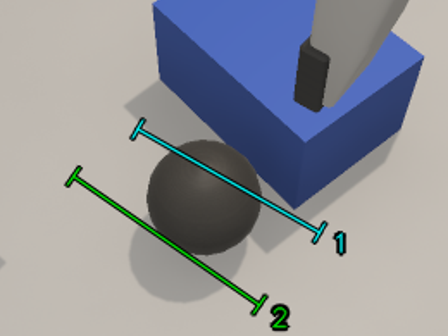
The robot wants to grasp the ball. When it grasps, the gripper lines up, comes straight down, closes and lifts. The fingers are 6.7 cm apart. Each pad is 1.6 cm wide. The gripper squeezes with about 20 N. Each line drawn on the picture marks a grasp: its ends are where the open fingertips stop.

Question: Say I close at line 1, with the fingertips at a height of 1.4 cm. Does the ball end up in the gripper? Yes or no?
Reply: Yes
